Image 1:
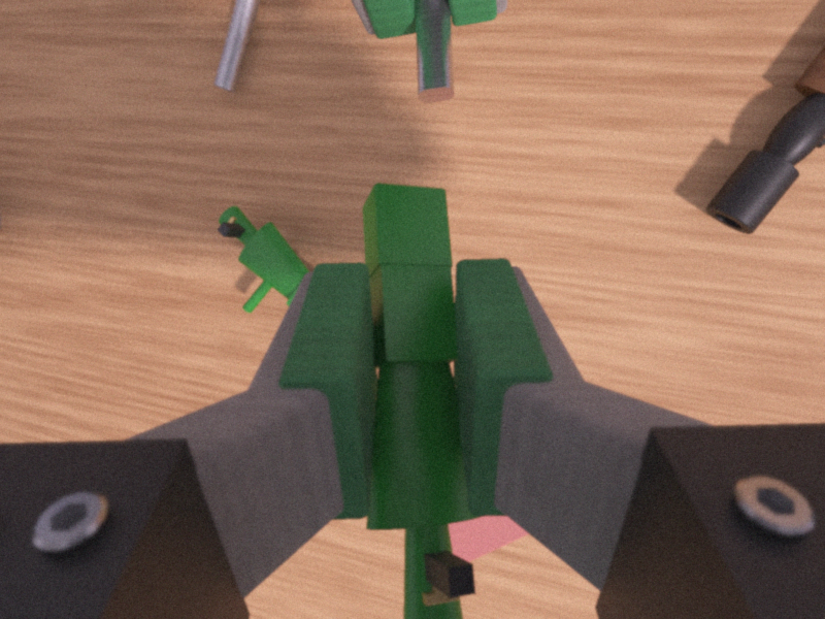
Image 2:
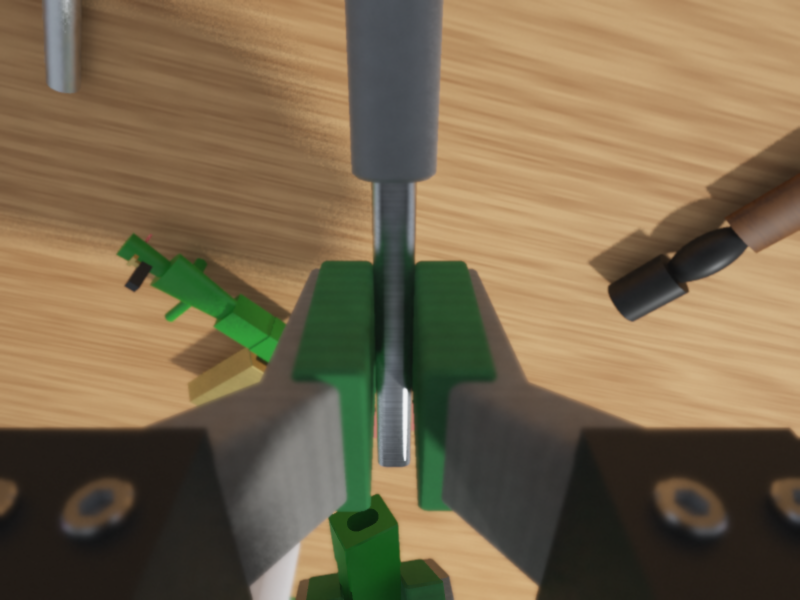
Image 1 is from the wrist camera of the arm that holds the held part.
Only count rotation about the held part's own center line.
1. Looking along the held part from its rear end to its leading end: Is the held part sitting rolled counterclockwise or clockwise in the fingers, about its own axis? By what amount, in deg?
18° clockwise
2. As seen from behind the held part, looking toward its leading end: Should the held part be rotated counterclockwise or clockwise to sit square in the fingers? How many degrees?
18° counterclockwise
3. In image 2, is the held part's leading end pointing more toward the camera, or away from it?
toward
